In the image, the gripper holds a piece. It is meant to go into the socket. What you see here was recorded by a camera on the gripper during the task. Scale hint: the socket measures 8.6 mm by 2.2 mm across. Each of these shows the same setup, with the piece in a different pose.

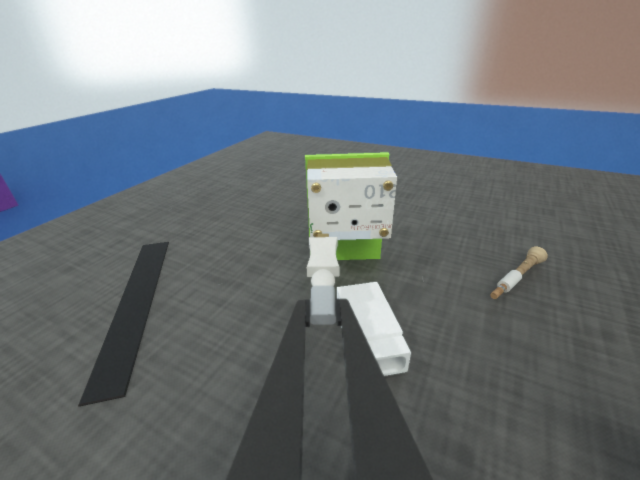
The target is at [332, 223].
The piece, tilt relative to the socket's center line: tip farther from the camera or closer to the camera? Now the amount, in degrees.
1.6° farther

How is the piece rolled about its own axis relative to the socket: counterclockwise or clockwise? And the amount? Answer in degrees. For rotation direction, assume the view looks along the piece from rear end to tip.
0.0°

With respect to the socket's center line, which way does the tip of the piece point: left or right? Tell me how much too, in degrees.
1.3° right

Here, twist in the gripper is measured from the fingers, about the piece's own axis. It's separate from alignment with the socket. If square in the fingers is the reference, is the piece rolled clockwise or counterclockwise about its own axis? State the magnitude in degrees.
0.0°

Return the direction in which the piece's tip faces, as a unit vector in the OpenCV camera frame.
[0.01, -0.51, 0.86]

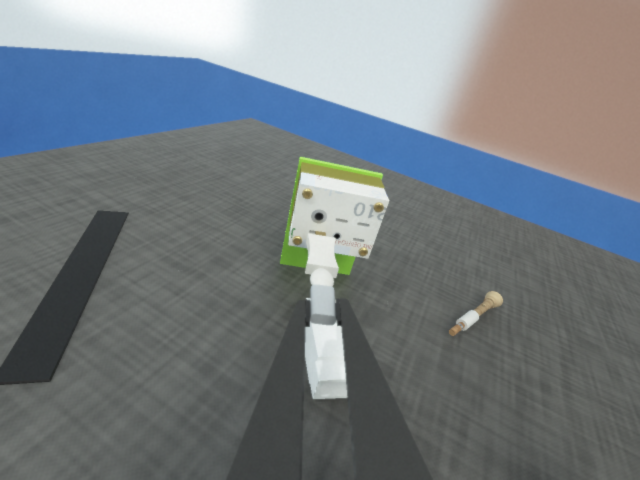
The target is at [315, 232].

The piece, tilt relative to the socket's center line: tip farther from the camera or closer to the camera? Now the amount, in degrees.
0.4° farther

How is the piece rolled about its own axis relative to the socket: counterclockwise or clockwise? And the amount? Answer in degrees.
1.2° counterclockwise

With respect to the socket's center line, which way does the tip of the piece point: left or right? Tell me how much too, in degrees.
0.2° right

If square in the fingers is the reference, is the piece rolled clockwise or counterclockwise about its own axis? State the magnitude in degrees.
12.6° clockwise

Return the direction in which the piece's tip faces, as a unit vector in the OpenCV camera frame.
[-0.01, -0.53, 0.85]

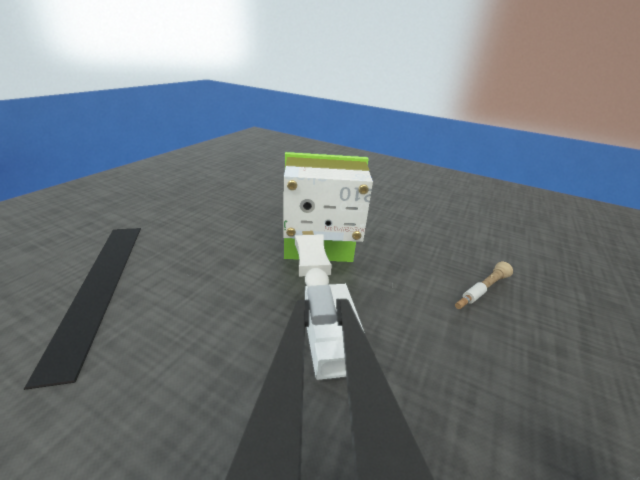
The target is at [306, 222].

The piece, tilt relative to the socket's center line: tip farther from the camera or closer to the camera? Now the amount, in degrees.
0.4° closer

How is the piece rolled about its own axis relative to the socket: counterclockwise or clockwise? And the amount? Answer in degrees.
1.6° counterclockwise

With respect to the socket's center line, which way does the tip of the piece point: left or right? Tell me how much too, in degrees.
6.7° left

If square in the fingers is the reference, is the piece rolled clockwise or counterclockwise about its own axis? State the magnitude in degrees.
3.8° clockwise

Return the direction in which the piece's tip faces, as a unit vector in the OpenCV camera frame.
[-0.13, -0.54, 0.83]

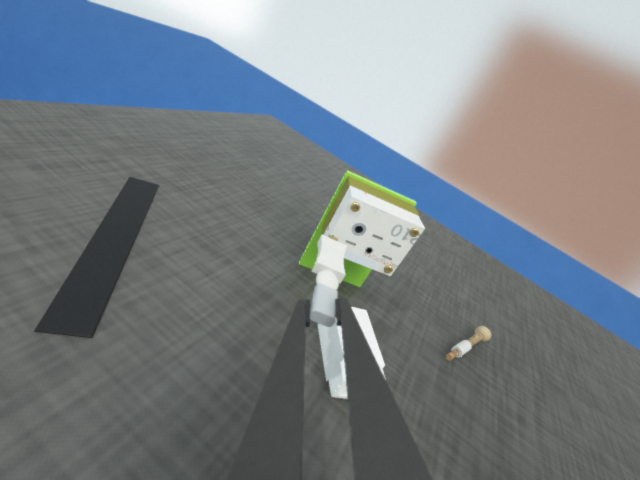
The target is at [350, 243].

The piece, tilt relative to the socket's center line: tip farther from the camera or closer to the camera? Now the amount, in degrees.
2.7° farther

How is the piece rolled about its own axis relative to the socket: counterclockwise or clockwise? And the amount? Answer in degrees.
0.3° counterclockwise

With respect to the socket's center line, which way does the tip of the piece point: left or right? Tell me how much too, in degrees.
4.6° right

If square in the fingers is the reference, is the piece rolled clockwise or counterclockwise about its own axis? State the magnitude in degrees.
26.1° clockwise

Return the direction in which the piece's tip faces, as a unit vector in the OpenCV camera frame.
[0.10, -0.49, 0.87]

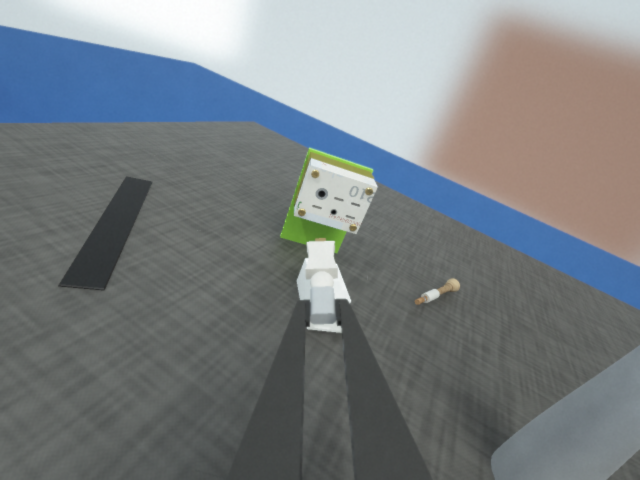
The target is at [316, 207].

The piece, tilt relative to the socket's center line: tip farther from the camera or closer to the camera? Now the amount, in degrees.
1.9° farther

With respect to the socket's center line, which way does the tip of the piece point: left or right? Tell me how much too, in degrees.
0.7° right

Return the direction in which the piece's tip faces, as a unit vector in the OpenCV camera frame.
[-0.01, -0.47, 0.88]

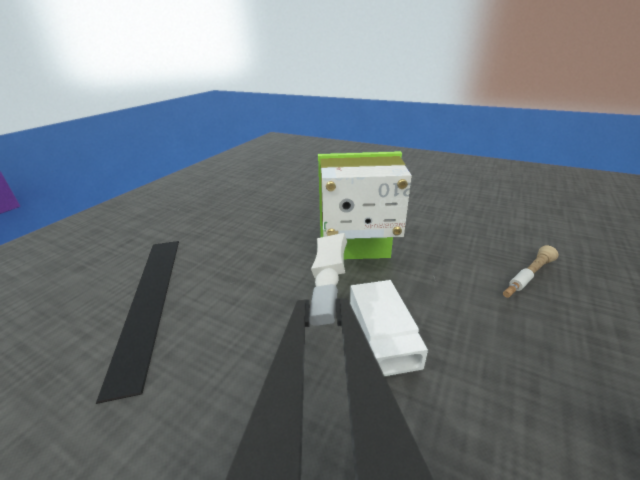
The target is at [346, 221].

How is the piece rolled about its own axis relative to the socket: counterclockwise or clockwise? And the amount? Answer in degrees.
15.3° counterclockwise

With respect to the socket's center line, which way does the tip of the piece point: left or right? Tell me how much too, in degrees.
6.6° right

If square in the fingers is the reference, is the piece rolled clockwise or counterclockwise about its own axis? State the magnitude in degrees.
15.3° counterclockwise

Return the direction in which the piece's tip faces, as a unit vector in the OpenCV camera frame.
[0.10, -0.53, 0.84]

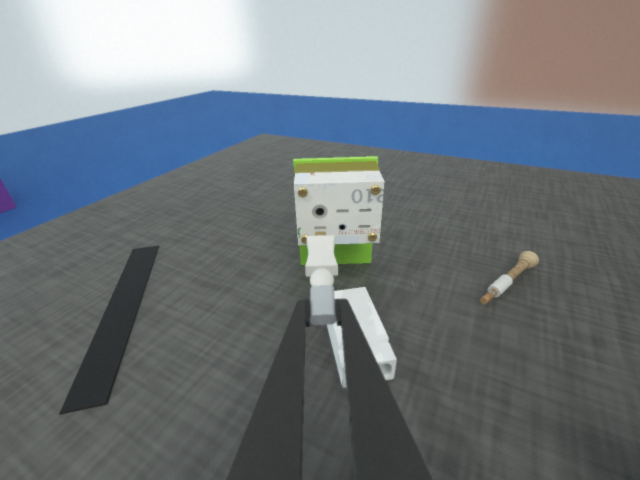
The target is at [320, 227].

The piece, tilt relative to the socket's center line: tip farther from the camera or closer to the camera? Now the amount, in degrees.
0.0°

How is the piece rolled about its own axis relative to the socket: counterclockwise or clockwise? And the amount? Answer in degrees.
0.0°

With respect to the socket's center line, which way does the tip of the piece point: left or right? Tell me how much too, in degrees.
0.0°

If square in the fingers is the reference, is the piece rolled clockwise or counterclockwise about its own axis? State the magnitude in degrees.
0.0°

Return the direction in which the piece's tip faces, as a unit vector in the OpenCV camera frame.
[-0.01, -0.53, 0.85]

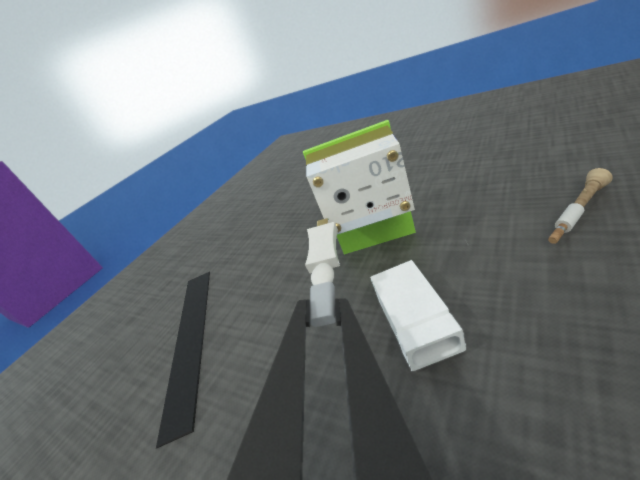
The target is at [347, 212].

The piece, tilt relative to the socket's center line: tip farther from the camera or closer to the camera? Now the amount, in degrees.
5.9° closer

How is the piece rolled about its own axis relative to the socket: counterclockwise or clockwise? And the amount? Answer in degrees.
0.1° clockwise

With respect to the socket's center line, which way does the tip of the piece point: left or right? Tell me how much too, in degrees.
2.5° right

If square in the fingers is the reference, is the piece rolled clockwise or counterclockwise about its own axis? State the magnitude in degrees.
18.5° counterclockwise

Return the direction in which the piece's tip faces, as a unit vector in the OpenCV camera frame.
[0.01, -0.64, 0.77]
